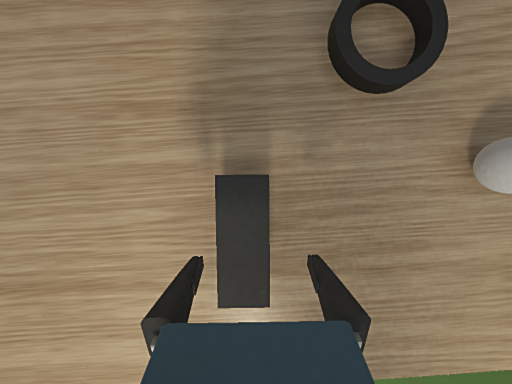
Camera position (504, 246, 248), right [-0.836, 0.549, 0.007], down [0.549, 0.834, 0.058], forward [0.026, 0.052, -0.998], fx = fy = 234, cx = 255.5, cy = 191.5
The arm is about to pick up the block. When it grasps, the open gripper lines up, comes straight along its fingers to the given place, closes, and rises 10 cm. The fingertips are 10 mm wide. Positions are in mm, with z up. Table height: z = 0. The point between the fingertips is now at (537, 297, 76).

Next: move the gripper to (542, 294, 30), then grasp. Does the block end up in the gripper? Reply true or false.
true

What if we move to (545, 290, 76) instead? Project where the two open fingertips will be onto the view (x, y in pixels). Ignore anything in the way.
(190, 258) and (294, 257)

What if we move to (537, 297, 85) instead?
(200, 265) and (310, 264)

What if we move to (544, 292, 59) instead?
(197, 252) and (292, 251)

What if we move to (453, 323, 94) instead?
(323, 234) and (439, 232)

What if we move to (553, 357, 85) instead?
(229, 345) and (336, 343)

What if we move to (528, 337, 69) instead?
(243, 292) and (341, 290)
